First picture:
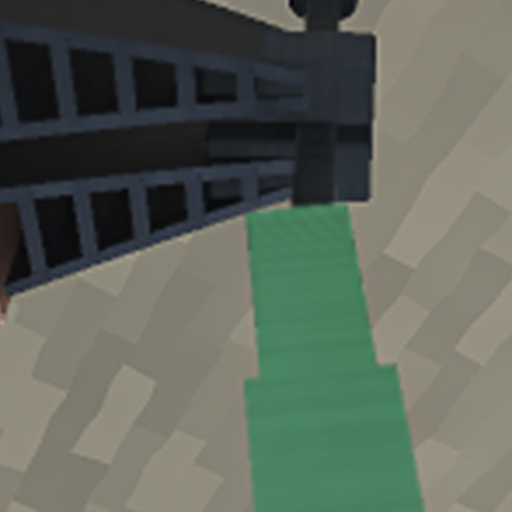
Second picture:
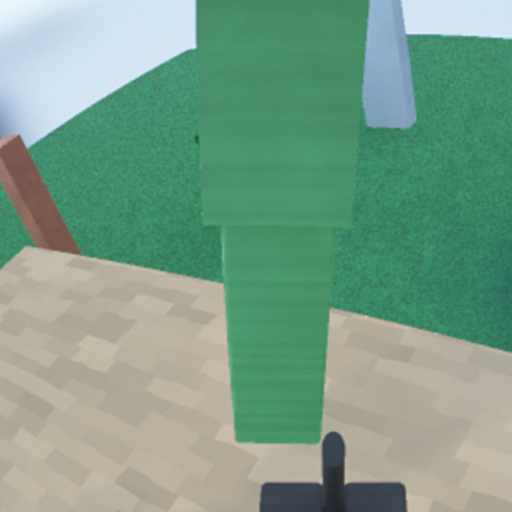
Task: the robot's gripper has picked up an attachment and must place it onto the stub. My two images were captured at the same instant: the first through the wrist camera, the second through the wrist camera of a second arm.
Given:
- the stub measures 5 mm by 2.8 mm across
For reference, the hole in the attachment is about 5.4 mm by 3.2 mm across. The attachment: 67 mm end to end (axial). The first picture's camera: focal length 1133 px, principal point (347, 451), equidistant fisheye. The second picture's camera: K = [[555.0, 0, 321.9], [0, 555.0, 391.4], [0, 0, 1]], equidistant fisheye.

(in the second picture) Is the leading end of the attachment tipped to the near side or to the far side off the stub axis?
near side
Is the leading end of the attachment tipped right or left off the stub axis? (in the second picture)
left
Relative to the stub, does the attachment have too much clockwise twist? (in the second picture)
No.
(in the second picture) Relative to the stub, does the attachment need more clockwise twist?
Yes.
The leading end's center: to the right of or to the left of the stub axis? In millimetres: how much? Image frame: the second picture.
6 mm left
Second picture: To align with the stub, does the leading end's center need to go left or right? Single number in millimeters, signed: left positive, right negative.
-6
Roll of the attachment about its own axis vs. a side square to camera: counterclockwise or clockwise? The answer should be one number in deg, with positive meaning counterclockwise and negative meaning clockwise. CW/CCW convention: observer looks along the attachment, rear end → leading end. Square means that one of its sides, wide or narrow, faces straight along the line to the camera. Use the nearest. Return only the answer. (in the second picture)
-2
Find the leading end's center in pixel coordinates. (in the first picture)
(298, 235)
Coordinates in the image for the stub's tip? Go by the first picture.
(312, 224)
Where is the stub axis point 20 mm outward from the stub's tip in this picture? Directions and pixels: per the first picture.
(306, 348)
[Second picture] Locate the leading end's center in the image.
(279, 407)
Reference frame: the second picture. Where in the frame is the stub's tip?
(333, 448)
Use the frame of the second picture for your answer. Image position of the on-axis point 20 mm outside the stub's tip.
(333, 316)
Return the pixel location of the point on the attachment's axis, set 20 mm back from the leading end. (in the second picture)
(279, 224)
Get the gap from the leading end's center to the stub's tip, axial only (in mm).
9
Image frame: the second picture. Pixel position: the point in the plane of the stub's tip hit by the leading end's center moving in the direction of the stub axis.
(285, 457)
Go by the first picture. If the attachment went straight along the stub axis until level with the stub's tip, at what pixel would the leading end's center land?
(301, 185)
